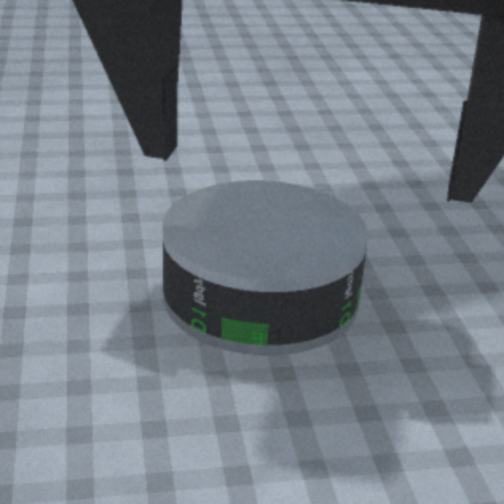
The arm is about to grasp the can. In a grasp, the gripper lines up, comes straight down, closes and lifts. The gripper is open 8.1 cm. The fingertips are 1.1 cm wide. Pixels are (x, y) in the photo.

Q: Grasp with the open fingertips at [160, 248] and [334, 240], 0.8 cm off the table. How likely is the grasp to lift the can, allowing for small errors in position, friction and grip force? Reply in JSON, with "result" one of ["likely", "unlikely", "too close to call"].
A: {"result": "too close to call"}
